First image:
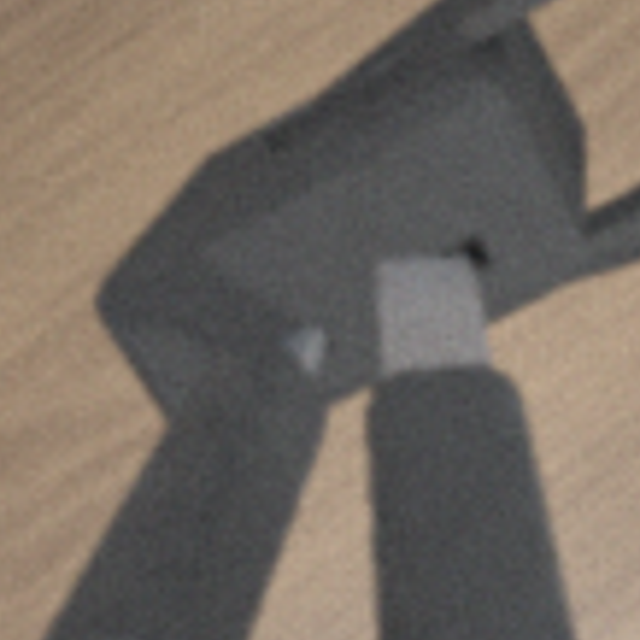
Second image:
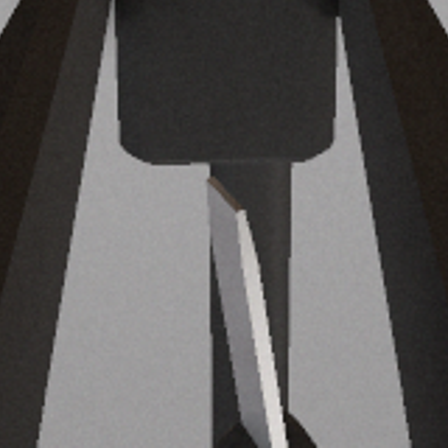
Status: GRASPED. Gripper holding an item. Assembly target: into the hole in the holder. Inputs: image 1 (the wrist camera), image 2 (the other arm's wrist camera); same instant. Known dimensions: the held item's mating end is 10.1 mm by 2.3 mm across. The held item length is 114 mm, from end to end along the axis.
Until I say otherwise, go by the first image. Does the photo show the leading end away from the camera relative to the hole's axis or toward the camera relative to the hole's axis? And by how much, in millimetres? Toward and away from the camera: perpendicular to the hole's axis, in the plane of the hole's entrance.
Toward, 4.4 mm
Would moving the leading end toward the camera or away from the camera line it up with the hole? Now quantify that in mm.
Away, 4.4 mm
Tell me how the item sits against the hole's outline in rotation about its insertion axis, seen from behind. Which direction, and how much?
Clockwise, 26 degrees
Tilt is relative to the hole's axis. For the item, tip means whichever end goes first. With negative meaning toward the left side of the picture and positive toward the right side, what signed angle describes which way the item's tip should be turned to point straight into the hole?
+9°
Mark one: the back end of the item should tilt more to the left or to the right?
left
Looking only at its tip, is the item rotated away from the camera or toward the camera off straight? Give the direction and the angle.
Toward the camera, 3°
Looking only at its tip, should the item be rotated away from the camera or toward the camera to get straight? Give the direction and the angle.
Away from the camera, 3°
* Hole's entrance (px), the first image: x=440, y=273
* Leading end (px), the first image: x=423, y=263
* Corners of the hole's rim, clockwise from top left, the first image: x=390, y=283, x=476, y=237, x=490, y=263, x=405, y=308
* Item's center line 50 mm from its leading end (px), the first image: x=452, y=477
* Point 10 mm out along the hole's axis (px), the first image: x=433, y=298
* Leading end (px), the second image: x=224, y=193
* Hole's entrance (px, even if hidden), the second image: x=258, y=98
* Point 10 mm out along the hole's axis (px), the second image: x=257, y=163
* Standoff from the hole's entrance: 13.4 mm
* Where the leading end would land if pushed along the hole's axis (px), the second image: x=224, y=106
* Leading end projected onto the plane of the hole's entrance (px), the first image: x=433, y=231
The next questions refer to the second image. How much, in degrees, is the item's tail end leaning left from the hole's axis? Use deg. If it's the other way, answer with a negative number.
-8
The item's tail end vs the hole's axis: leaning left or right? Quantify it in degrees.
Right, 8°
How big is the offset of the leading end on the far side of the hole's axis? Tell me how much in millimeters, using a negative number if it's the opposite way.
-1.9
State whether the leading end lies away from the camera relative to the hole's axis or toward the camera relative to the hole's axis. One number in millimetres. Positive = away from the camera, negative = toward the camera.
-1.9
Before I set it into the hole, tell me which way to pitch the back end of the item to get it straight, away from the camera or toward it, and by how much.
Away from the camera by 4°
